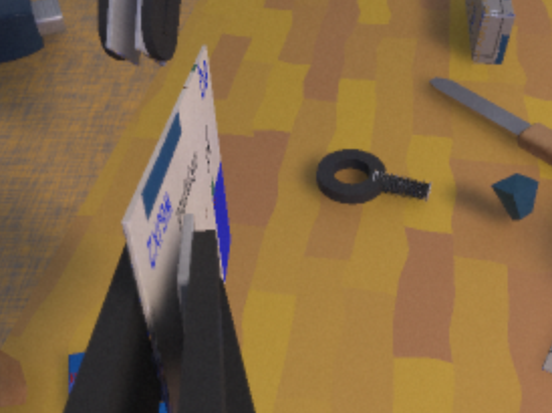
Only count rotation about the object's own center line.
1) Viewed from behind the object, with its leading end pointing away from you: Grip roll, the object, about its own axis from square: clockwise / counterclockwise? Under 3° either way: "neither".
neither
